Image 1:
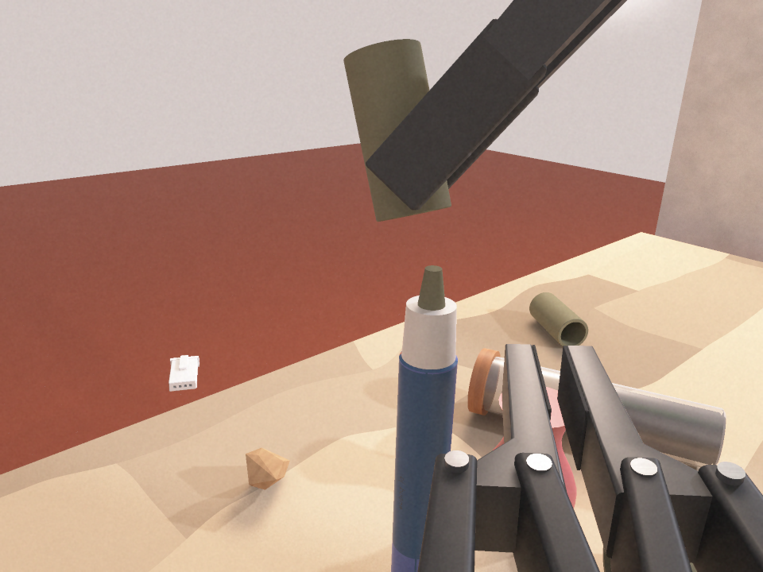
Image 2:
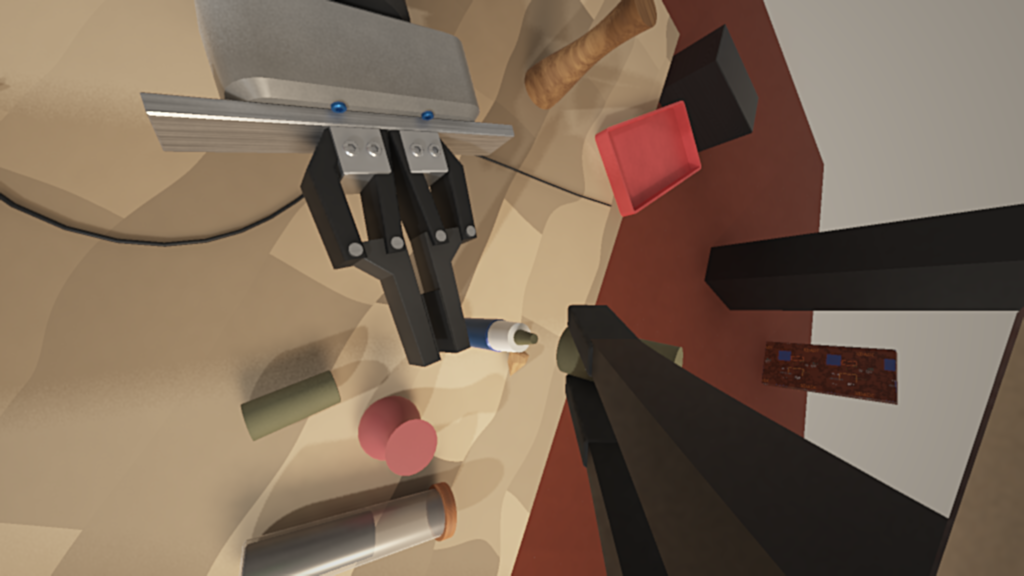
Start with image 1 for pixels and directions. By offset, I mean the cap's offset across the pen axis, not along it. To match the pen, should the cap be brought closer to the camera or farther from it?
Closer
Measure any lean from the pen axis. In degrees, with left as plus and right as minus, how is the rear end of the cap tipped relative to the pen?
+14°
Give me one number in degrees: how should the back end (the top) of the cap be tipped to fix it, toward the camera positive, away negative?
+15°
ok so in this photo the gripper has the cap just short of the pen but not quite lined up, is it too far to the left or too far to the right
too far to the left
